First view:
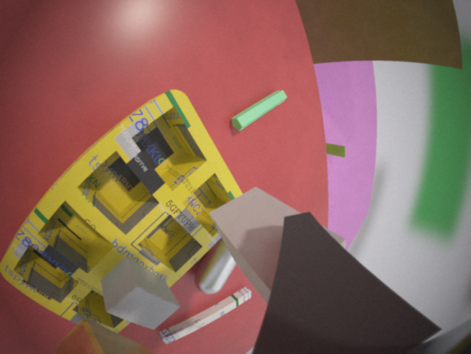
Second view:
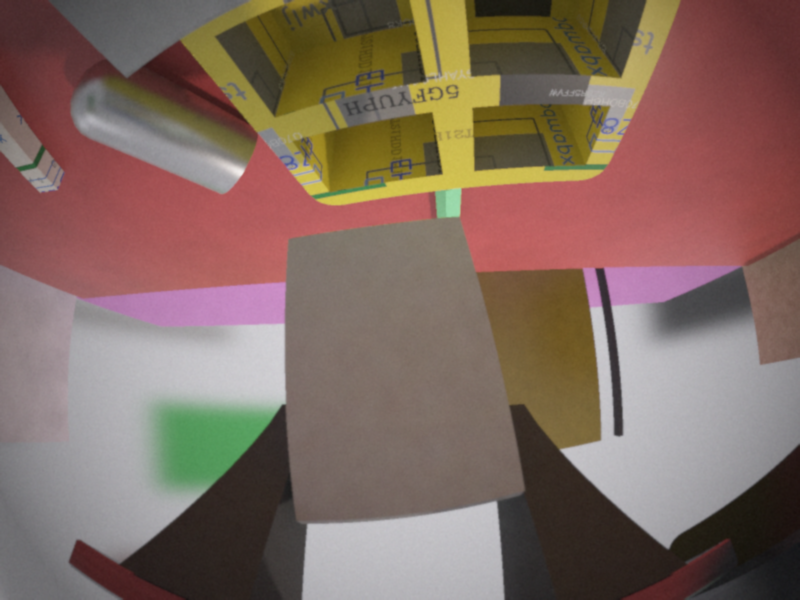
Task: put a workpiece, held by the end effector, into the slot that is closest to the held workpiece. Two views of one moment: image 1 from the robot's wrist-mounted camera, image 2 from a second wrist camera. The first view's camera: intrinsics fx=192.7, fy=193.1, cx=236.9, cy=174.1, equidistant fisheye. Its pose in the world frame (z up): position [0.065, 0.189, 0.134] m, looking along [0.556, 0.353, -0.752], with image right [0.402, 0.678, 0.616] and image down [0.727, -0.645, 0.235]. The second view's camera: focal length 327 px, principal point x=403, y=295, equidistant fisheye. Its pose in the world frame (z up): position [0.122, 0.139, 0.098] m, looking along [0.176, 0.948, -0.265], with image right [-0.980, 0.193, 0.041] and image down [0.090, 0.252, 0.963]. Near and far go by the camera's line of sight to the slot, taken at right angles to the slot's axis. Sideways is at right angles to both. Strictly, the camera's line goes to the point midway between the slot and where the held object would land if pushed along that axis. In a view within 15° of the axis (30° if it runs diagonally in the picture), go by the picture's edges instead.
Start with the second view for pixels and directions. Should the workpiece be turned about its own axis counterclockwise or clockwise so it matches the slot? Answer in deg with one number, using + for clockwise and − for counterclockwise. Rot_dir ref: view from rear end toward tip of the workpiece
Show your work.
Across its tip, its midline runs from x=307, y=268 to x=449, y=249
Matched to the slot, that would run from x=312, y=274 to x=449, y=241
So it's rolled about 11° clockwise
Final answer: -11
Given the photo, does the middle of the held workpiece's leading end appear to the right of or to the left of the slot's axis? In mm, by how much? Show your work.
Tip at x=378, y=258, slot at x=372, y=156
Gap along the axis ≈ 30.6 mm
Pushed straight in, it lands at x=377, y=156
Its miss has a component of 4.4 px right
Scale that way ≈ 3.63 px/mm
Offset = 4.4 / 3.63 = 1.2 mm
Final answer: 1.2 mm right
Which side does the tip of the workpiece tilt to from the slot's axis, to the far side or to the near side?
far side
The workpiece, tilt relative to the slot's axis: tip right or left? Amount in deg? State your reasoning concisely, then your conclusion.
Tip at x=378, y=258
50 mm back along its center line: x=408, y=485
If it were straight, that would be at x=385, y=478
The difference has a component of 20.4 px right
At about 4.97 px/mm, that's 20.4 / 4.97 = 4.1 mm
Its rear end leans asin(4.1 / 50) = 5° that way, so its tip points left
Final answer: 5 degrees left
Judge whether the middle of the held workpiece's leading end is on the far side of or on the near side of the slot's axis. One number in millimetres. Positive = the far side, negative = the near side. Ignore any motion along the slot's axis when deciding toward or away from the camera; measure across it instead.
0.0
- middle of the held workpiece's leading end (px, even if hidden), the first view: x=243, y=226
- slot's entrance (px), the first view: x=213, y=207
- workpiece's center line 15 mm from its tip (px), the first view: x=258, y=241
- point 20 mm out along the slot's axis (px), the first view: x=232, y=220
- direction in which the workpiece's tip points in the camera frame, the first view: [-0.43, -0.24, 0.87]
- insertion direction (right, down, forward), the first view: [-0.62, -0.24, 0.75]
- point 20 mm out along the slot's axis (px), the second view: x=372, y=218
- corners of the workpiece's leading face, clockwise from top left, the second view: x=292, y=237, x=455, y=216, x=444, y=275, x=319, y=291
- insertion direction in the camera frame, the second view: [-0.04, -0.96, 0.26]
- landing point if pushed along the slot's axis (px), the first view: x=212, y=205
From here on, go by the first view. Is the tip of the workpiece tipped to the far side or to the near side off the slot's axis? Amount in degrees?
10 degrees to the far side
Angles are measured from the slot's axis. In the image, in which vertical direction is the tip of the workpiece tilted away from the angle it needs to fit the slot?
Up
